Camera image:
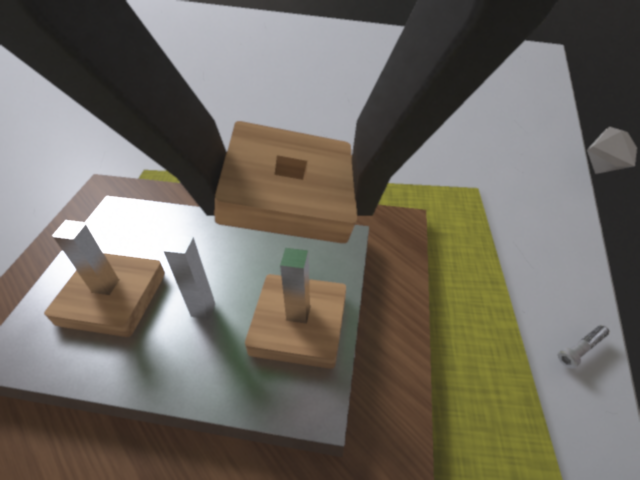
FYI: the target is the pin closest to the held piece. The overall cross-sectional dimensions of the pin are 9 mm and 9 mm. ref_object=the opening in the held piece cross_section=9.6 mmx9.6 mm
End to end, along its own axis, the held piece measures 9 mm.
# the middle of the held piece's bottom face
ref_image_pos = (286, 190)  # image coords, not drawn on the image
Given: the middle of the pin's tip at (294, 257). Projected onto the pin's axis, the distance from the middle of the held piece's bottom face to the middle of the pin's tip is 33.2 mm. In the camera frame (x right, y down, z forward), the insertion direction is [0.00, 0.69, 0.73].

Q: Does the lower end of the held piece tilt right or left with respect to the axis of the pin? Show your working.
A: Lower end at (286, 190)
10 mm back along its center line: (292, 165)
If it were straight, that would be at (284, 164)
The difference has a component of 7.2 px right
At about 3.36 px/mm, that's 7.2 / 3.36 = 2.1 mm
Its rear end leans asin(2.1 / 10) = 12° that way, so its lower end points left
Final answer: left
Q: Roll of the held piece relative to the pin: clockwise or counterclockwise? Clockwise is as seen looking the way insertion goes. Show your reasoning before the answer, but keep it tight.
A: Across its lower end, its midline runs from (224, 179) to (345, 200)
Matched to the pin, that would run from (226, 173) to (345, 206)
So it's rolled about 9° counterclockwise
Final answer: counterclockwise
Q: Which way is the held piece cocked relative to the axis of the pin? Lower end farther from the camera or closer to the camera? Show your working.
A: If it were straight, the held piece would be seen about 51° from end-on
It's seen about 49° from end-on
Its rear end leans 51 - 49 = 2° closer to the camera, so its lower end points farther from the camera
Final answer: farther
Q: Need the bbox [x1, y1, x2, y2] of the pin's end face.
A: [280, 247, 308, 268]
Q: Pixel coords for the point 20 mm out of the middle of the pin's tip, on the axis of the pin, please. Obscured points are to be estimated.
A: (291, 219)
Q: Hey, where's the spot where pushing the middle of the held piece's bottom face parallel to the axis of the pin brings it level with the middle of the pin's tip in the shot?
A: (292, 258)
